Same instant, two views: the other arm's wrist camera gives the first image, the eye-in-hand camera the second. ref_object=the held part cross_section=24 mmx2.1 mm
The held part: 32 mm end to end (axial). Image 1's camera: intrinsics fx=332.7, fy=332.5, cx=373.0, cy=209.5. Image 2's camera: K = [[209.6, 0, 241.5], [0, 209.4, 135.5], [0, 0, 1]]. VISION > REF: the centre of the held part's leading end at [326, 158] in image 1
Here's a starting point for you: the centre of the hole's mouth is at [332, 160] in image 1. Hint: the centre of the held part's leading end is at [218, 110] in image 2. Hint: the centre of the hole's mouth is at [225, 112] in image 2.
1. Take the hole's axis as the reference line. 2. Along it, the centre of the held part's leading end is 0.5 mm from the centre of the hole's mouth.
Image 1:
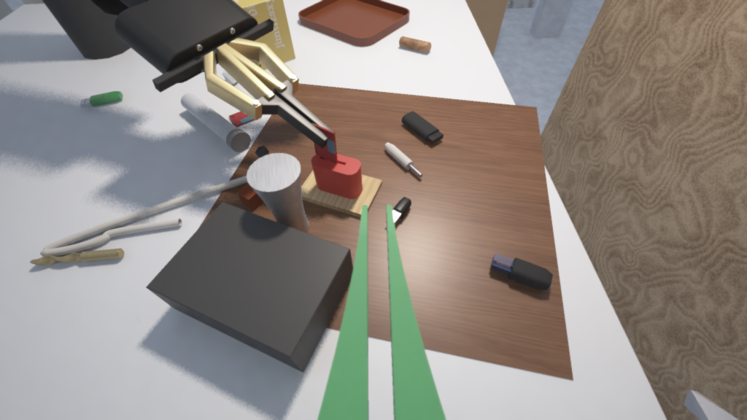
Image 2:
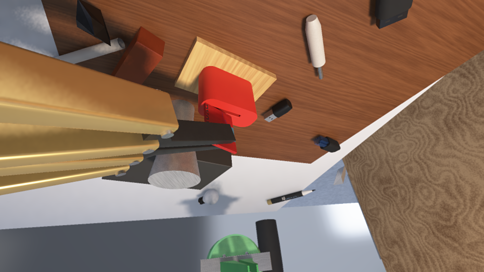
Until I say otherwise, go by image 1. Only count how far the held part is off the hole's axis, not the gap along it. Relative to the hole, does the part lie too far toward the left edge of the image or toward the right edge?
It lies too far toward the left edge.
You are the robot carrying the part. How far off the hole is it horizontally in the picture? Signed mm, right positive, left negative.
-5 mm
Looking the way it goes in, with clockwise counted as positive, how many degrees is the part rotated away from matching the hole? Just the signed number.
+13
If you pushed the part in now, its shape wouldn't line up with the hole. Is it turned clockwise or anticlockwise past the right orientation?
It's turned clockwise past it.
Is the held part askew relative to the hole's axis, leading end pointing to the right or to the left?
Left
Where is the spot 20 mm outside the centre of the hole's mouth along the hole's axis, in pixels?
[330, 143]
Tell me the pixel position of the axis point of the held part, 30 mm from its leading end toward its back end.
[323, 129]
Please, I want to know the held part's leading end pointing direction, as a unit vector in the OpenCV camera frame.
[0.00, 0.68, 0.74]
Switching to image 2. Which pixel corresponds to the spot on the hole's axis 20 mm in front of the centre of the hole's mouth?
[227, 135]
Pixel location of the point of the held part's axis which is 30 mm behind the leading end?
[221, 145]
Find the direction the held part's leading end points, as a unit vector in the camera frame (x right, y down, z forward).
[-0.14, -0.79, 0.59]
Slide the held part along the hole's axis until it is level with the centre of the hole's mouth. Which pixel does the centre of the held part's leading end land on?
[218, 110]
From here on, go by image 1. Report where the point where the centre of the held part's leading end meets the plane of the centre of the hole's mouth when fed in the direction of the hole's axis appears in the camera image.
[326, 159]
